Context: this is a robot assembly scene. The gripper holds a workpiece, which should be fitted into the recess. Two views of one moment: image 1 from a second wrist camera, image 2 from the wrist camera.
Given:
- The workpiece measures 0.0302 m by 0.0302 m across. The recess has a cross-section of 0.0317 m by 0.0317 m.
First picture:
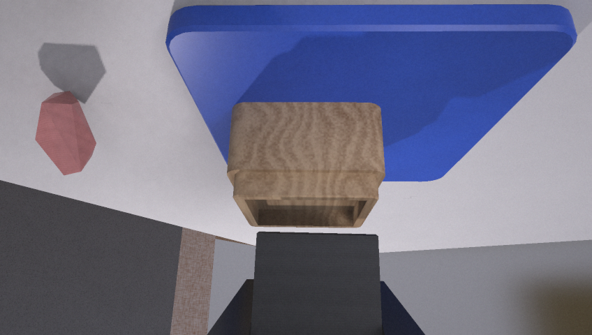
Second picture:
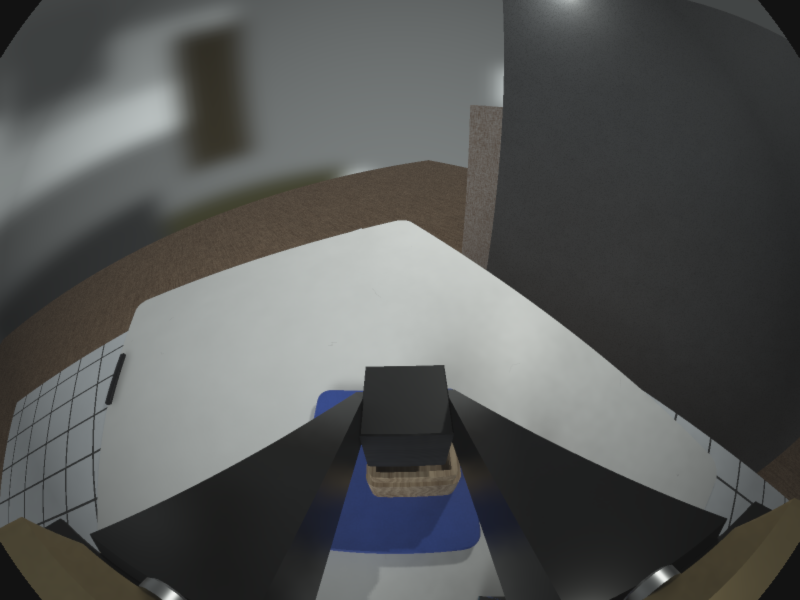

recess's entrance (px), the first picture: x=305, y=214
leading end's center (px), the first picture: x=315, y=241
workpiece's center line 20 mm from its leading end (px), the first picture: x=314, y=316
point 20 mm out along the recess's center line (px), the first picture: x=304, y=284
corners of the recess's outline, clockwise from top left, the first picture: x=244, y=199, x=367, y=200, x=353, y=226, x=257, y=225
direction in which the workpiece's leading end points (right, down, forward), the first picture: [0.03, -0.94, 0.33]
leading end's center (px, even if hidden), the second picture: x=405, y=434
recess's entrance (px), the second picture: x=412, y=439
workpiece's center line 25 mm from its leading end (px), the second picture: x=405, y=402
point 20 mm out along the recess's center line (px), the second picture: x=413, y=417
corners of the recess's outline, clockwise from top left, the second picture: x=378, y=410, x=444, y=408, x=451, y=469, x=375, y=472
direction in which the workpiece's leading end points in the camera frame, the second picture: [0.01, 0.81, 0.59]
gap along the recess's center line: 8 mm
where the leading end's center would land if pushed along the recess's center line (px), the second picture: x=406, y=442
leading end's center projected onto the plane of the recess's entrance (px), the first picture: x=315, y=213
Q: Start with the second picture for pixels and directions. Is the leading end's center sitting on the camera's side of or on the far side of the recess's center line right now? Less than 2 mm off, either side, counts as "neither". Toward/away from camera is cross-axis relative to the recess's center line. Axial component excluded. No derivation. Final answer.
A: neither
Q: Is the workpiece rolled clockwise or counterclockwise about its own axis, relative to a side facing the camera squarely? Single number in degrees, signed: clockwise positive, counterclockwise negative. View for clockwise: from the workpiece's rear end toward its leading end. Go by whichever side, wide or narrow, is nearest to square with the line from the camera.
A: -1
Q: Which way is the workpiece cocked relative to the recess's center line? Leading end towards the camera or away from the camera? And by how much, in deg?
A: towards, 1°
